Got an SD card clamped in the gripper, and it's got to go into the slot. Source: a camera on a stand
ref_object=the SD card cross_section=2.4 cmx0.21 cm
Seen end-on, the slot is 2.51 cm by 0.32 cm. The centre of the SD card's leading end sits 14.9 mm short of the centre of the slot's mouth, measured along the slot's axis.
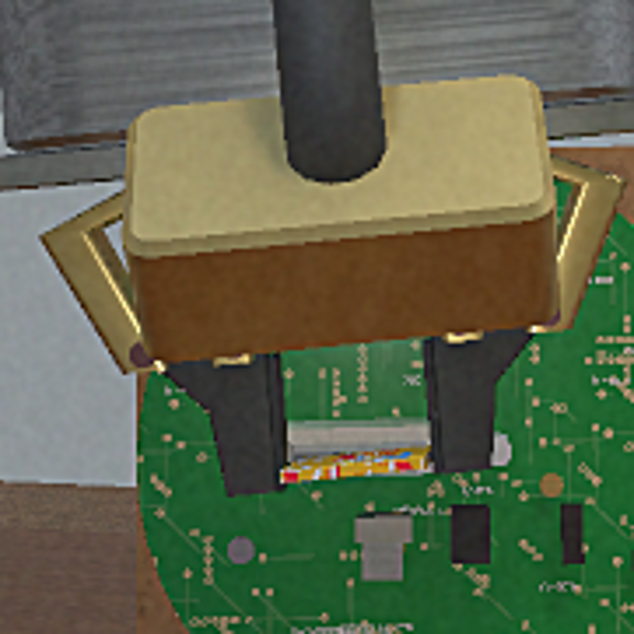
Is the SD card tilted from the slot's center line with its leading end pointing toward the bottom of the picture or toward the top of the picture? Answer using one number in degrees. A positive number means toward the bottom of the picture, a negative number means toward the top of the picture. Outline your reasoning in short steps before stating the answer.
Leading end at [368, 457]
30 mm back along its center line: [353, 469]
If it were straight, that would be at [364, 479]
The difference has a component of 9.8 px toward the top of the picture
At about 6.11 px/mm, that's 9.8 / 6.11 = 1.6 mm
Its tail end leans asin(1.6 / 30) = 3° that way, so its leading end points toward the bottom of the picture
Answer: 3
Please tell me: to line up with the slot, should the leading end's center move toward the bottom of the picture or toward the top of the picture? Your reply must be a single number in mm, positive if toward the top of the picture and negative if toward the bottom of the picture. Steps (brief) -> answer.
Leading end at [368, 457], slot at [359, 451]
Gap along the axis ≈ 14.9 mm
Pushed straight in, it lands at [370, 447]
Its miss has a component of 3.6 px toward the top of the picture
Scale that way ≈ 5.48 px/mm
Offset = 3.6 / 5.48 = 0.7 mm
Answer: -0.7
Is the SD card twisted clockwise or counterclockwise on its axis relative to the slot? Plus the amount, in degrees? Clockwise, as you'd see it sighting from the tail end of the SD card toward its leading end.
counterclockwise, 4 degrees
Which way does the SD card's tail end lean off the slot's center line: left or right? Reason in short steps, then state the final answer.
Leading end at [368, 457]
30 mm back along its center line: [353, 469]
If it were straight, that would be at [364, 479]
The difference has a component of 10.4 px left
At about 6.05 px/mm, that's 10.4 / 6.05 = 1.7 mm
Its tail end leans asin(1.7 / 30) = 3° that way, so its leading end points right
Answer: left
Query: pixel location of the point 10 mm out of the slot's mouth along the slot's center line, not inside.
[357, 457]
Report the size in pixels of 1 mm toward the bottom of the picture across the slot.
5.5
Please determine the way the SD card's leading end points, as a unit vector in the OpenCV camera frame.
[-0.02, 0.14, 0.99]
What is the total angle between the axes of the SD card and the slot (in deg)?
4 degrees
